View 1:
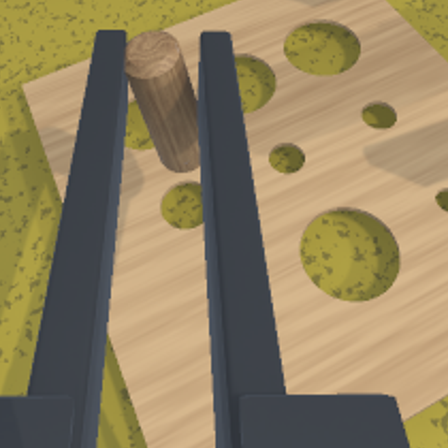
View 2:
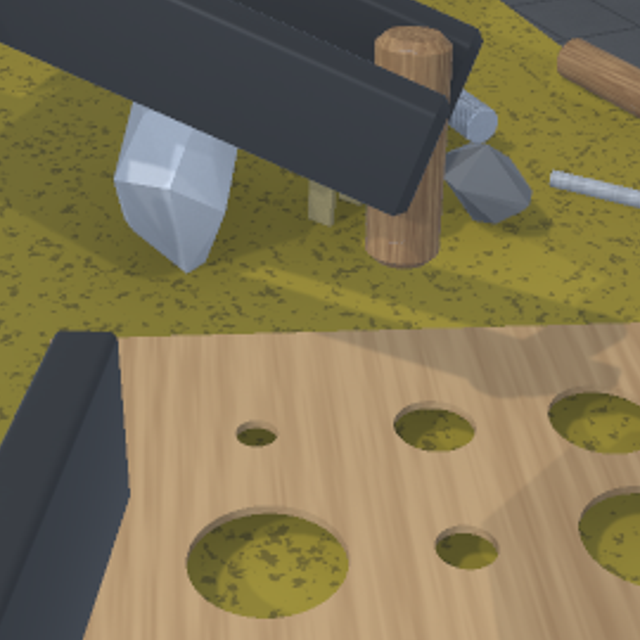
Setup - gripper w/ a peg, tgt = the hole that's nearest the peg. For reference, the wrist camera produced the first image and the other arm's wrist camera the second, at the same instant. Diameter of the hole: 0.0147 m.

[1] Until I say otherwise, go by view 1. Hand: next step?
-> Swing the peg's top 6 degrees right, pivoting on its lower end. Move the peg 2.0 mm left and 8.2 mm to the far side. Then push it straight in.
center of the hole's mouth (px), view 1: (186,204)
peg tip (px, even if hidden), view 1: (185,153)
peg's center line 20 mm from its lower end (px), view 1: (167,103)
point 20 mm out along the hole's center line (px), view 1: (179,162)
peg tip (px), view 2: (401,257)
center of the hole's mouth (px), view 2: (434,425)
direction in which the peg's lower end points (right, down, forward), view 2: [-0.07, 0.92, 0.37]
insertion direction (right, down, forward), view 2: [-0.10, 0.88, 0.46]
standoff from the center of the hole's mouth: 35.0 mm
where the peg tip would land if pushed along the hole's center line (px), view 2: (387,427)
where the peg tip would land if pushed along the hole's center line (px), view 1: (198,230)
